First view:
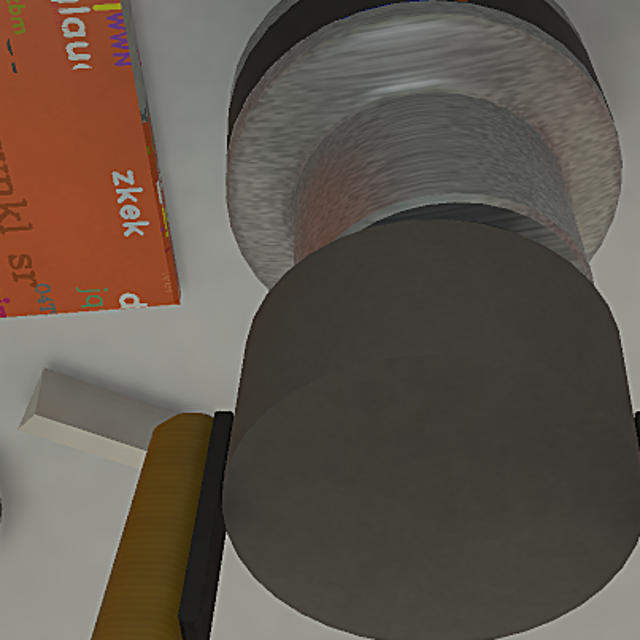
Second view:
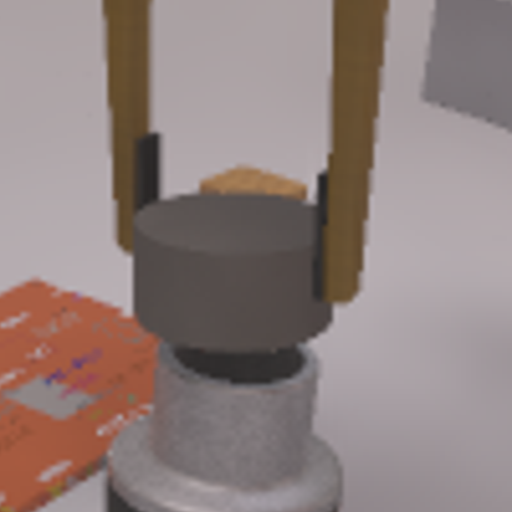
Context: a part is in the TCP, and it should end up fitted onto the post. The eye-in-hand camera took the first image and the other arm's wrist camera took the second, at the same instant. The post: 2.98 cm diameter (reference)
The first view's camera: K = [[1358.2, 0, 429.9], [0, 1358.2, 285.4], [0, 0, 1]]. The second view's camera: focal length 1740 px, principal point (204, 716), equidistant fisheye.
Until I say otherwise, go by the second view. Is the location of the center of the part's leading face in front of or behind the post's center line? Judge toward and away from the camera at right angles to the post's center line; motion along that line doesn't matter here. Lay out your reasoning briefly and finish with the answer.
The second view: leading end at (233, 315), post at (238, 353)
The first view: leading end at (433, 370), post at (447, 322)
Let g be the gap along the axis, d the offset away from the second view's camera, and s the offset to the right in the second view
s ≈ -1.7 mm
In the second view it looks 6.8 mm out along the axis: 0.9 g + 0.43 d = 6.8
In the first view it looks 4.3 mm out along the axis: 0.64 g - 0.7 d - 0.3 s = 4.3
Solving: g = 7.1 mm, d = 1.0 mm
So: behind

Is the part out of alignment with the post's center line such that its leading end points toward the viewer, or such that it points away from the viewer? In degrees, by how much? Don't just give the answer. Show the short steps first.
If it were straight, the part would be seen about 66° from end-on
It's seen about 69° from end-on
Its rear end leans 69 - 66 = 3° away from the viewer, so its leading end points toward the viewer
So: 3° toward

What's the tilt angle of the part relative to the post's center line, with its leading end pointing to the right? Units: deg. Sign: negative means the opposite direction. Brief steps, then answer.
Leading end at (233, 315)
10 mm back along its center line: (234, 263)
If it were straight, that would be at (239, 264)
The difference has a component of 4.8 px to the left
At about 5.67 px/mm, that's 4.8 / 5.67 = 0.8 mm
Its rear end leans asin(0.8 / 10) = 5° that way, so its leading end points to the right
So: +5

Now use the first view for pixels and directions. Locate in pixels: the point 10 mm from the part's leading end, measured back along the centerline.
(434, 446)

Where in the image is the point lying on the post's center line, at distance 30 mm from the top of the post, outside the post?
(486, 557)

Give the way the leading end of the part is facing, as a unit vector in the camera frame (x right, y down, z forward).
[0.00, -0.62, 0.78]

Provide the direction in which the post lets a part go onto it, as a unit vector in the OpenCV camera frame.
[-0.10, -0.61, 0.78]

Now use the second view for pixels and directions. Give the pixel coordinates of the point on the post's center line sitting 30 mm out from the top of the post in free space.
(256, 199)

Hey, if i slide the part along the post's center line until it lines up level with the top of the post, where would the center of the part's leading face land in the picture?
(229, 350)

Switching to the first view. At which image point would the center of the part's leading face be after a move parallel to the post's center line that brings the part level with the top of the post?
(426, 323)

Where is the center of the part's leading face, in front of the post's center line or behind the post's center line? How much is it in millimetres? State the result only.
0.3 mm in front

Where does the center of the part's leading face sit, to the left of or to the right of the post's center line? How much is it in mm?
2.0 mm left

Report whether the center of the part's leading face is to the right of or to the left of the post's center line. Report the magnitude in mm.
2.0 mm left
